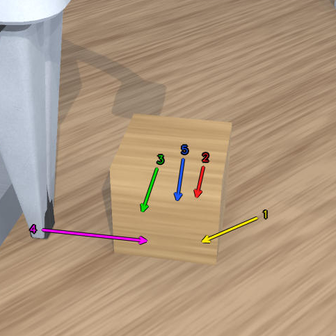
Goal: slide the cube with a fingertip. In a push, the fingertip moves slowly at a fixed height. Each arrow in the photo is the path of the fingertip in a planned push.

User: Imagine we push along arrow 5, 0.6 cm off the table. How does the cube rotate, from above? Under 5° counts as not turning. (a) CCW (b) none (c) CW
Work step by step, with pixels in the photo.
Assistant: The push goes from (183, 159) to (177, 199).
In the photo, it goes mostly down.
The center of mass is at (173, 187). Projected to the push's height, it's at (173, 217).
The push's line passes through the center of mass.
Pushing down, through the center of mass, slides it with almost no turn.
Answer: b
